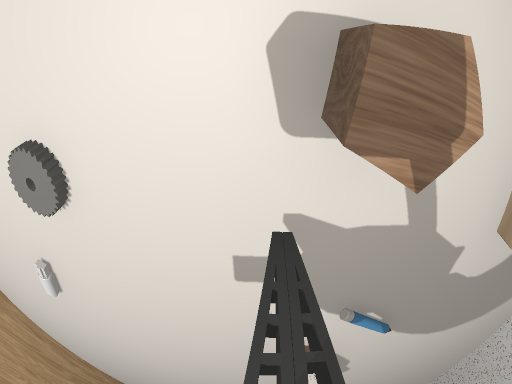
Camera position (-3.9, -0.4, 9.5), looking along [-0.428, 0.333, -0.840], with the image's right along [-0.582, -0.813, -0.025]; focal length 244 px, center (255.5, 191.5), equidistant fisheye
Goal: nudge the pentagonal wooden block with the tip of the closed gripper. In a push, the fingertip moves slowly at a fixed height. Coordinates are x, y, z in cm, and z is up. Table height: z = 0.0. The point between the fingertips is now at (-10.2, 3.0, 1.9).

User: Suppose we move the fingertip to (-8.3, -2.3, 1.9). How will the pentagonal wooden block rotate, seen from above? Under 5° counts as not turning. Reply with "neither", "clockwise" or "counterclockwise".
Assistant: neither
